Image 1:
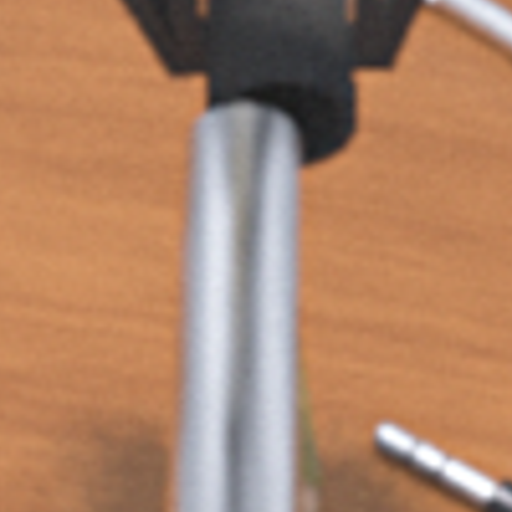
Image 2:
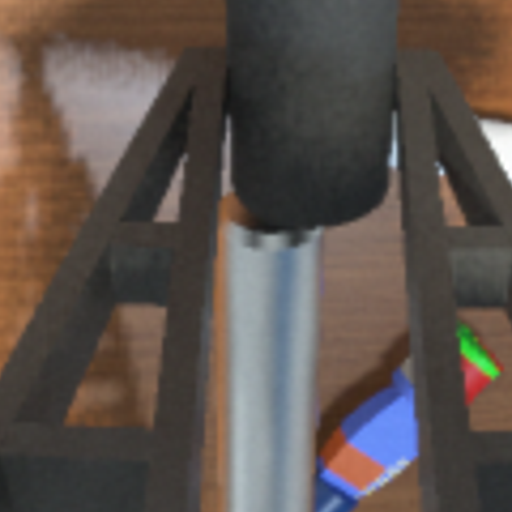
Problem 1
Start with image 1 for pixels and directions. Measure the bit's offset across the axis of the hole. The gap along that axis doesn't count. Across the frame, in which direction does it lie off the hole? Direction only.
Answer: left
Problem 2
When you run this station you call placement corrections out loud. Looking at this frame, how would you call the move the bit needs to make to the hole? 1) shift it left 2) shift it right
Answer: 2
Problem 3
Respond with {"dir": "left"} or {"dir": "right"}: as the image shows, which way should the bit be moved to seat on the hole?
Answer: {"dir": "right"}
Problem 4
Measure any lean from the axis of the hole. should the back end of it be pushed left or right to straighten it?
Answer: right
